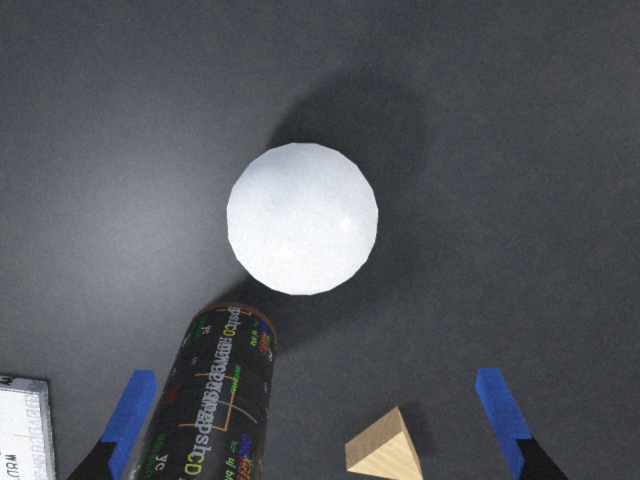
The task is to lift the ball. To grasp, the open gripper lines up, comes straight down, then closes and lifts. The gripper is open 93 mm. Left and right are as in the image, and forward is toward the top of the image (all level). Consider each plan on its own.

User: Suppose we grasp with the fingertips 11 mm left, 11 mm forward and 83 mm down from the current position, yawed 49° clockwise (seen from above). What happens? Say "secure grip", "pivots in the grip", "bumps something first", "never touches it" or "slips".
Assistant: secure grip

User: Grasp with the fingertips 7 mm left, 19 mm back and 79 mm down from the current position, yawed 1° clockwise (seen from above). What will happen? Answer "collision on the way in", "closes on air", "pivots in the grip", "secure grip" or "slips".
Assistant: slips

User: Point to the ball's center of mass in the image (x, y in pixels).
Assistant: (302, 219)

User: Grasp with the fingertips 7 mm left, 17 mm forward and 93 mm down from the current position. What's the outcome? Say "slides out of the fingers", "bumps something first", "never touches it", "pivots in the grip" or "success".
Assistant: success

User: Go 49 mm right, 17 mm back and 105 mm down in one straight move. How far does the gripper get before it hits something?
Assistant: About 68 mm

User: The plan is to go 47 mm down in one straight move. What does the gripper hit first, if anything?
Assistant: Nothing

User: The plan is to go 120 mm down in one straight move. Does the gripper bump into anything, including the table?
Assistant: Yes
